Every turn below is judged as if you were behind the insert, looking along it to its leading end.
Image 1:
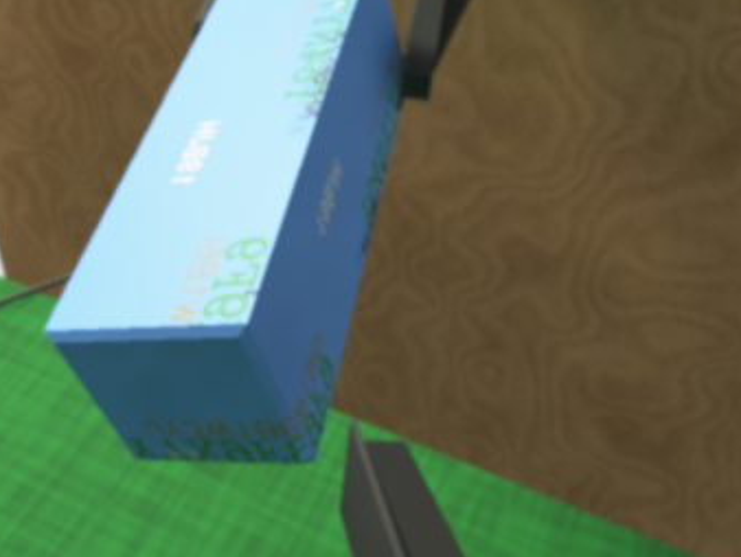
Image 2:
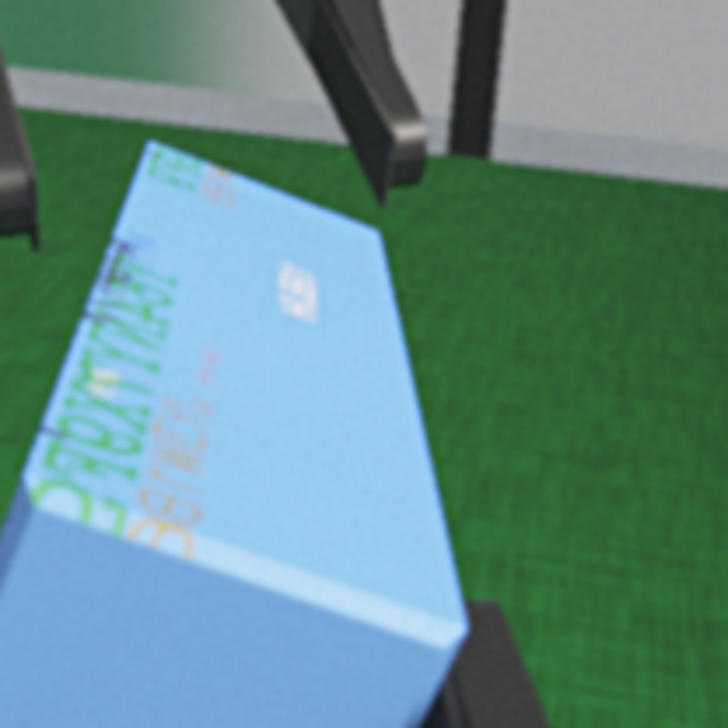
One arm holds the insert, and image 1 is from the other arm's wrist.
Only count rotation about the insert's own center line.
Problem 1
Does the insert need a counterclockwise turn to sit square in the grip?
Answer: Yes

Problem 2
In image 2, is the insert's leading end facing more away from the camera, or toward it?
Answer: Away
